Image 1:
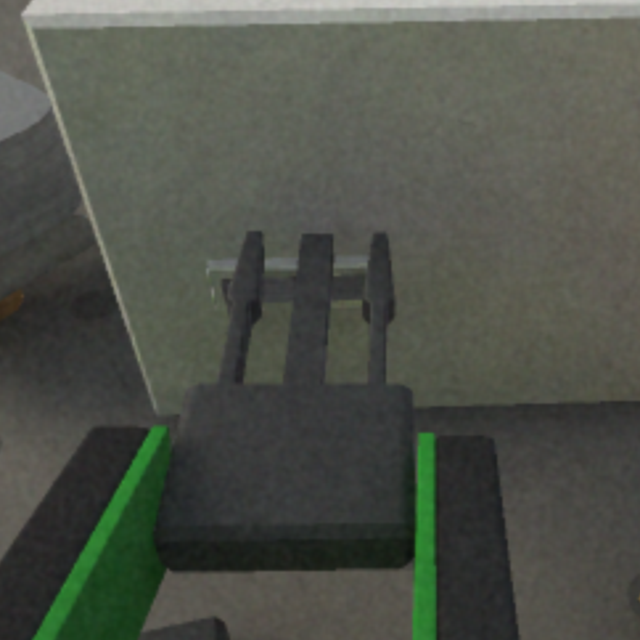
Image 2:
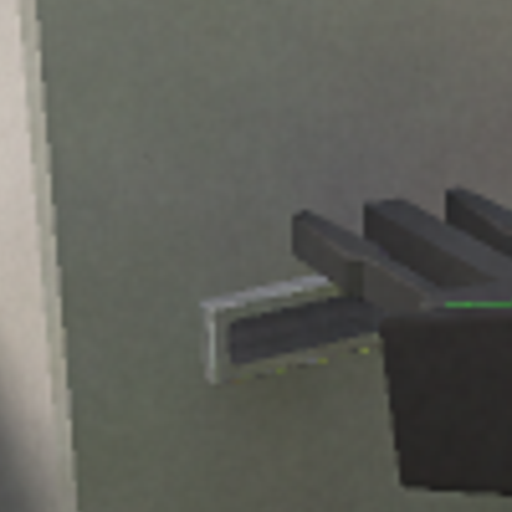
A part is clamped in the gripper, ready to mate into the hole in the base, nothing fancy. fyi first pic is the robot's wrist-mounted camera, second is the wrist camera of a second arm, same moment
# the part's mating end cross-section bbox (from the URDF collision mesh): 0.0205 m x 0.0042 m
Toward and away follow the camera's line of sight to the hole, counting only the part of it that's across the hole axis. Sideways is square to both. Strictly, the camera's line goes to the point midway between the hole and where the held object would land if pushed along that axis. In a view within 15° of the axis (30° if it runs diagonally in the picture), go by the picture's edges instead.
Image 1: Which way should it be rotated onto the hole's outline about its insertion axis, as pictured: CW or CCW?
CCW

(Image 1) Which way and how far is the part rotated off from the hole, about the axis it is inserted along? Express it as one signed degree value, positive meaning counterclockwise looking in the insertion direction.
-4°

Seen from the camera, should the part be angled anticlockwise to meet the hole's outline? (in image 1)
Yes

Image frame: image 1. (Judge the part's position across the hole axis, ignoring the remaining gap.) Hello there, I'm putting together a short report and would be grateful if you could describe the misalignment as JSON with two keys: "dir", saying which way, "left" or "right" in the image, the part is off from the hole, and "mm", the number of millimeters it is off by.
{"dir": "right", "mm": 2.1}

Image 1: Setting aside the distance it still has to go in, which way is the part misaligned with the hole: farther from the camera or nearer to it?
Nearer
